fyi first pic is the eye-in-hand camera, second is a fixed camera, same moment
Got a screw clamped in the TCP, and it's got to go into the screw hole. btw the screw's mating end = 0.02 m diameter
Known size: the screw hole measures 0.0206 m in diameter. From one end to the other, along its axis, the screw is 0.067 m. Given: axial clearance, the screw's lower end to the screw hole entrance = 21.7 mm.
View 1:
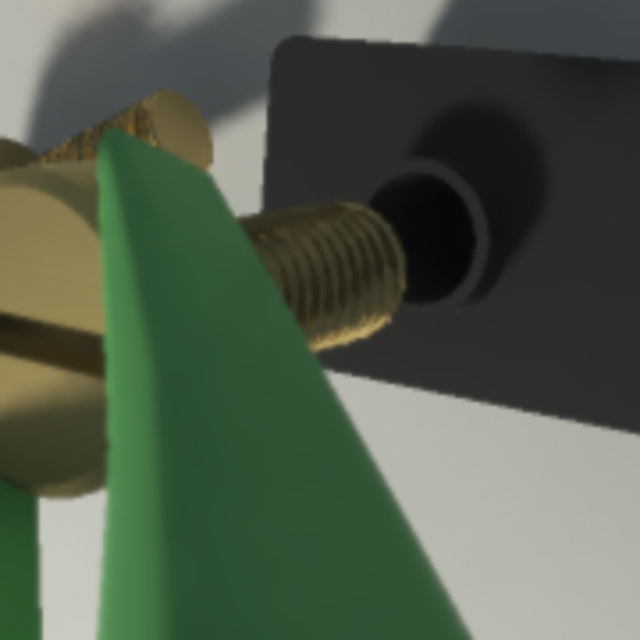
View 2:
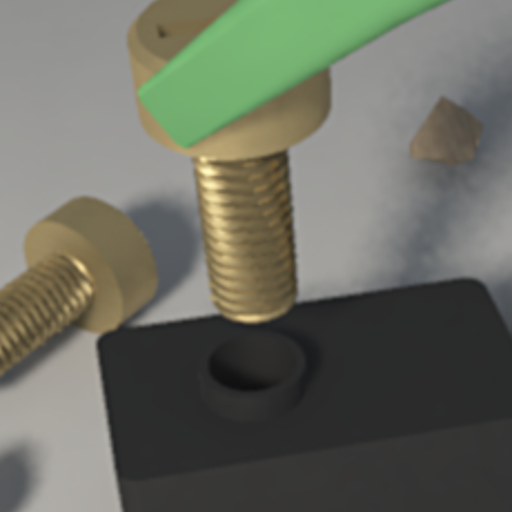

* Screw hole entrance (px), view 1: x=417, y=238
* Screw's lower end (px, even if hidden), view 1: x=351, y=268
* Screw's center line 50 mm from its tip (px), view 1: x=119, y=317
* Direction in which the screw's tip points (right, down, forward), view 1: [0.69, -0.12, 0.71]
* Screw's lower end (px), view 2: x=254, y=294
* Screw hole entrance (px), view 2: x=251, y=362
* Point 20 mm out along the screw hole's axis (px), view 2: x=246, y=293
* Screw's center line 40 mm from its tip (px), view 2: x=239, y=141
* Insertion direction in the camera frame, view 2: [0.00, 0.75, 0.66]
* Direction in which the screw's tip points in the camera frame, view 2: [0.01, 0.71, 0.70]
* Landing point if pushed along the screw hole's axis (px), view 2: x=260, y=370
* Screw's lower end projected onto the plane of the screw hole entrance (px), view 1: x=423, y=258
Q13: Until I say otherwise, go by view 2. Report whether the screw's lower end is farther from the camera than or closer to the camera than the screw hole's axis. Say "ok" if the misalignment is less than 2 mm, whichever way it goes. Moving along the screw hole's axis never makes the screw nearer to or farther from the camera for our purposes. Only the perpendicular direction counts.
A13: Closer
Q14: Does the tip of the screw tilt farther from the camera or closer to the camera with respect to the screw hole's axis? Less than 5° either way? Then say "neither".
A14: neither
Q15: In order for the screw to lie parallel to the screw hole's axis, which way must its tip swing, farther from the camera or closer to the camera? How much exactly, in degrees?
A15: Closer, 3°
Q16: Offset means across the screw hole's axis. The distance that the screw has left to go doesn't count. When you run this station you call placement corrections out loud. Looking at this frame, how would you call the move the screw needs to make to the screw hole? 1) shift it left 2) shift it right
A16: 1
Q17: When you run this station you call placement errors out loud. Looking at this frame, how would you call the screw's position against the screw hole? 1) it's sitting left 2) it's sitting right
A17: 2
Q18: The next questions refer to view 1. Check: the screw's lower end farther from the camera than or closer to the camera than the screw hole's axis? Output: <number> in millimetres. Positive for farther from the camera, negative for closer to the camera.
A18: -1
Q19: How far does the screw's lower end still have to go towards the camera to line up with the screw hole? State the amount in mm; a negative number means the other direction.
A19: -1
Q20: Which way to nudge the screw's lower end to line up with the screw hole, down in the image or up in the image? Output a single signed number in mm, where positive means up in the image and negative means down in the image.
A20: 3
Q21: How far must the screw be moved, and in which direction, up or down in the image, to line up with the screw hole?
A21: 3 mm up
